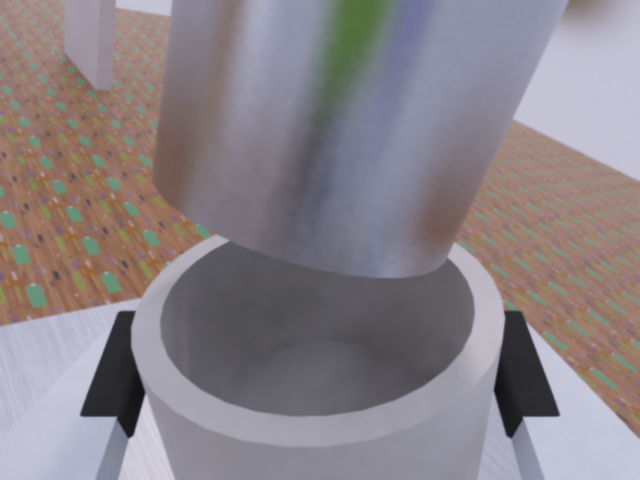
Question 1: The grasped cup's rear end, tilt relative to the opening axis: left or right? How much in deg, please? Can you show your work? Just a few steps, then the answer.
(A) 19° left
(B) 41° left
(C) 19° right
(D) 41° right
Tip at [305, 201]
30 mm back along its center line: [358, 19]
If it were straight, that would be at [291, 12]
The difference has a component of 68.0 px right
At about 6.78 px/mm, that's 68.0 / 6.78 = 10.0 mm
Its rear end leans asin(10.0 / 30) = 19° that way, so its tip points left
So: C
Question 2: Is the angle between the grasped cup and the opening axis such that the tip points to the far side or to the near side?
Near side
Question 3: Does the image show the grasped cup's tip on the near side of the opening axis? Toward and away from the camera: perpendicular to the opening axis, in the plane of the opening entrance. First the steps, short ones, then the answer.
Tip at [305, 201], opening at [316, 292]
Gap along the axis ≈ 14.8 mm
Pushed straight in, it lands at [311, 271]
Its miss has a component of 21.1 px to the far side
Scale that way ≈ 3.15 px/mm
Offset = 21.1 / 3.15 = 6.7 mm
So: No
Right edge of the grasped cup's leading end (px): [441, 236]
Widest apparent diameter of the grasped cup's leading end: 306 px
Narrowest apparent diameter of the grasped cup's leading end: 98 px
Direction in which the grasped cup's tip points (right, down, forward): [-0.28, 0.89, 0.37]
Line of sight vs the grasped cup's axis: 72°
